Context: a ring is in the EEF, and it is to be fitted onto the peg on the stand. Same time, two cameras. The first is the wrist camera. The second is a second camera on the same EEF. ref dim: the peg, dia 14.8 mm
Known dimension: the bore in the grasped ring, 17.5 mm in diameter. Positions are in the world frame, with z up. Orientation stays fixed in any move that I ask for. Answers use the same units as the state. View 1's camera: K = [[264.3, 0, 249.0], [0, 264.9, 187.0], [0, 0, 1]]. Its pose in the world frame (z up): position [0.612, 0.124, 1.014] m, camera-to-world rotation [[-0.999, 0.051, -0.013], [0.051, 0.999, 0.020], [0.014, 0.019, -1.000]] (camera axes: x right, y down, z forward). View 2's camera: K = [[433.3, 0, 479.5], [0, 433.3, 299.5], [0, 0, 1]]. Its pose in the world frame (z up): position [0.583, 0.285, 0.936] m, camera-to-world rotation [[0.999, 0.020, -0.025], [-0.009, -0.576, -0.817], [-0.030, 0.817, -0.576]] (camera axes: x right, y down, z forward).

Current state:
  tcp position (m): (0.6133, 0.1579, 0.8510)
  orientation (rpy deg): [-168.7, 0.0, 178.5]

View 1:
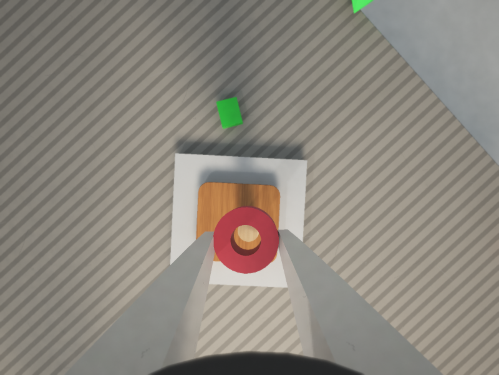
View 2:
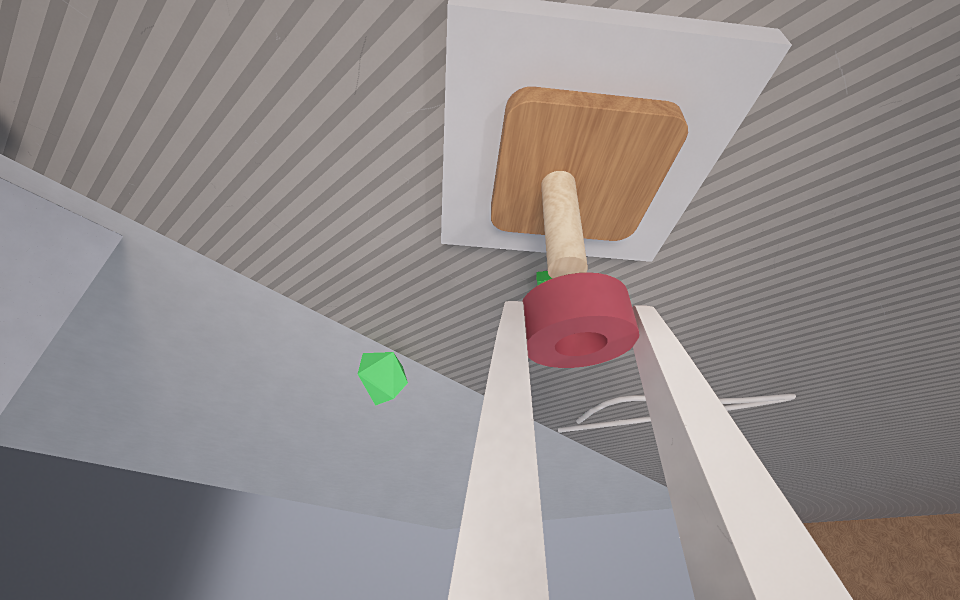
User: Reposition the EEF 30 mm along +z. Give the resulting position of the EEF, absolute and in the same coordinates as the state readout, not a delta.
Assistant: (0.6133, 0.1579, 0.8810)
